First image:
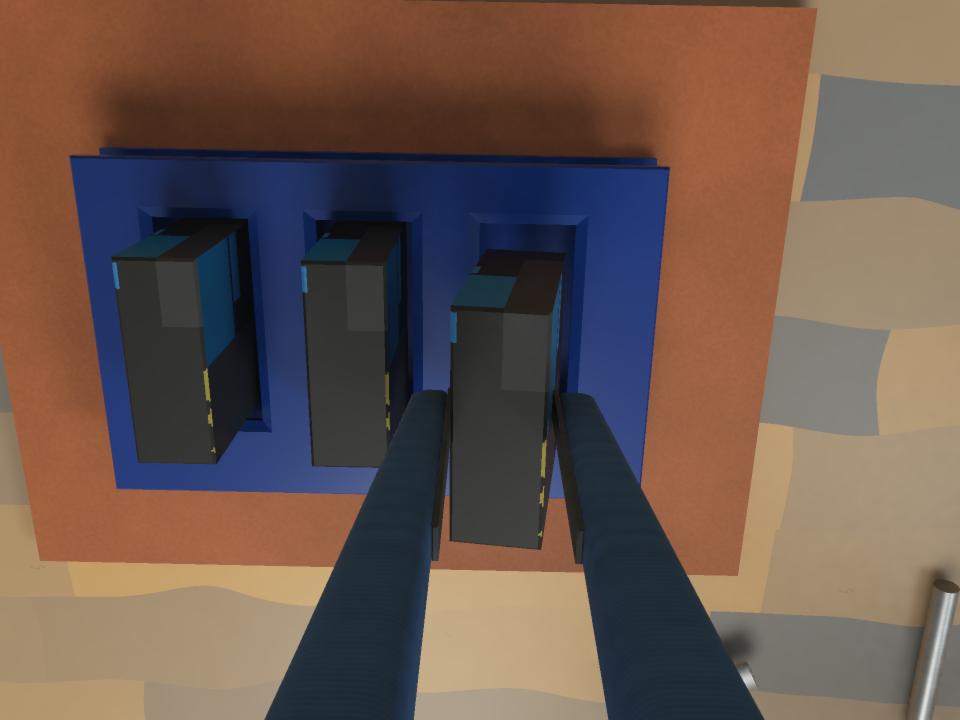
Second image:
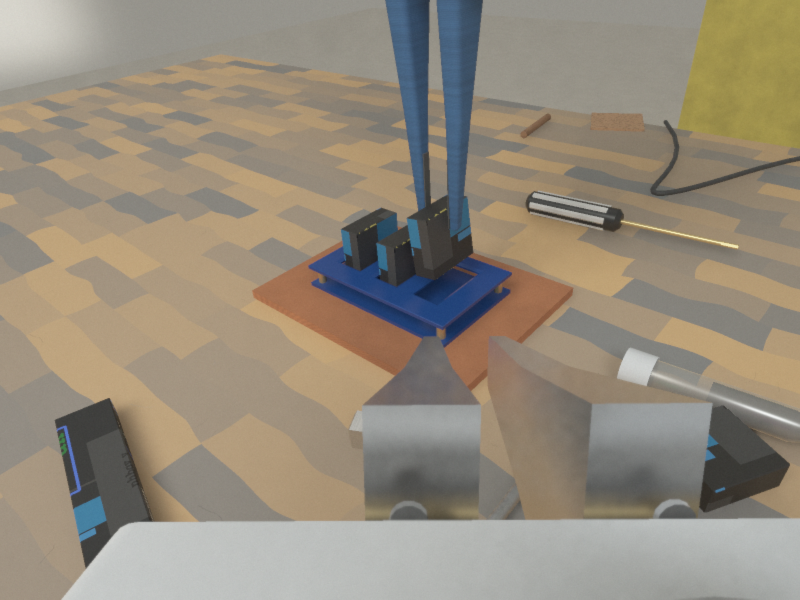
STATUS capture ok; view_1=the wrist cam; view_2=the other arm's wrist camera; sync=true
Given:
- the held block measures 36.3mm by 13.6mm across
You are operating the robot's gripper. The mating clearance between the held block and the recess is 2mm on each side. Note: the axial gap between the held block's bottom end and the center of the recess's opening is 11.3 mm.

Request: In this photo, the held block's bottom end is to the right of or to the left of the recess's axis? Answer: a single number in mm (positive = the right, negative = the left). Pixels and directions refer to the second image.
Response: -0.6
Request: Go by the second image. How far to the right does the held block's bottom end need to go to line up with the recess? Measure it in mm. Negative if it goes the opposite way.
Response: 0.6
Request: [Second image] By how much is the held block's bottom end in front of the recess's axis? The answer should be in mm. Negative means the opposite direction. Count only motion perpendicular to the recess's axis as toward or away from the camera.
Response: -0.4
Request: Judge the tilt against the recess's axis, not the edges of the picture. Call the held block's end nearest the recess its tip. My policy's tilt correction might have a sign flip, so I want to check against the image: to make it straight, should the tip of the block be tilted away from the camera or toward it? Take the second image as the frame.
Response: The tip should be tilted away from the camera.
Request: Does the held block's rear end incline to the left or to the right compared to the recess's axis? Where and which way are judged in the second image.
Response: Left
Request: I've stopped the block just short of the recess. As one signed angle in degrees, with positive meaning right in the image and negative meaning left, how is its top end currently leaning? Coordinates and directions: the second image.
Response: -6°
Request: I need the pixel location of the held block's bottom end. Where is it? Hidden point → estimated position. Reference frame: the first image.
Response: (522, 350)
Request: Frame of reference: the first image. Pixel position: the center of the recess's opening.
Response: (524, 331)
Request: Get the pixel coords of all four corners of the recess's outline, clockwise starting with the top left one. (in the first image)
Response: (479, 224), (576, 226), (565, 429), (476, 427)
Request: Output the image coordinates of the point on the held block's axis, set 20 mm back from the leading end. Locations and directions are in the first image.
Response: (510, 393)
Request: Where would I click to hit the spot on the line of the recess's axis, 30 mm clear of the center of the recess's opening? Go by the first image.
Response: (531, 390)
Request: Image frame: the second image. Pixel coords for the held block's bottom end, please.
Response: (445, 264)
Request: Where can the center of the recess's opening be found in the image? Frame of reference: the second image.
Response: (446, 281)
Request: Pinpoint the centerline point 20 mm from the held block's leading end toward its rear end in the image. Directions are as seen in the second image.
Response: (441, 232)
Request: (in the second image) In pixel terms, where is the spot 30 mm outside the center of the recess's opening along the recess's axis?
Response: (446, 236)
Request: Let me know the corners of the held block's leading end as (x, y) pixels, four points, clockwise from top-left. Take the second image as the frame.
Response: (417, 275), (455, 250), (472, 253), (434, 280)
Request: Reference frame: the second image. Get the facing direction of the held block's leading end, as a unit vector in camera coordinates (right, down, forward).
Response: [0.16, 0.84, 0.51]
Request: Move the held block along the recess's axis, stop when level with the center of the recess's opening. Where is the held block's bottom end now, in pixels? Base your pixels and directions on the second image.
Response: (445, 281)
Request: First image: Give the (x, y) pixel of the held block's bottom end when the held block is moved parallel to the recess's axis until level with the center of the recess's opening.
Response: (520, 331)
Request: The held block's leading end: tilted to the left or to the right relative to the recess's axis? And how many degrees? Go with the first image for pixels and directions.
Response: Right, 8°
